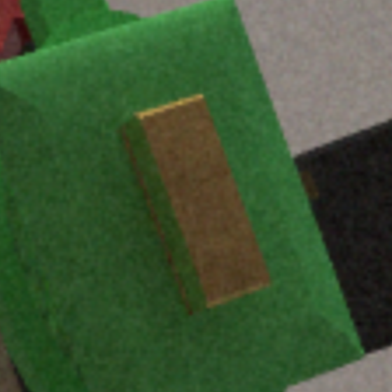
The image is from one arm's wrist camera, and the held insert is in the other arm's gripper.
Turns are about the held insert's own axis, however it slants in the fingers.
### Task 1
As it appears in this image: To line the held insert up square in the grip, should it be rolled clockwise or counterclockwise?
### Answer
Clockwise

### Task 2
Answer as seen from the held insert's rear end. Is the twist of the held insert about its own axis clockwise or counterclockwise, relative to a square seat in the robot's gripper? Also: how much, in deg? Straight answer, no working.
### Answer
3° clockwise

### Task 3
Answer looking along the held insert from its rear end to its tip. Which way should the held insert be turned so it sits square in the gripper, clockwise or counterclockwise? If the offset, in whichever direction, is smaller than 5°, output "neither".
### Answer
neither

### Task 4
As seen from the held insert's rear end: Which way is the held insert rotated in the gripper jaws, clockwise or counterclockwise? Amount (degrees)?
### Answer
3° clockwise
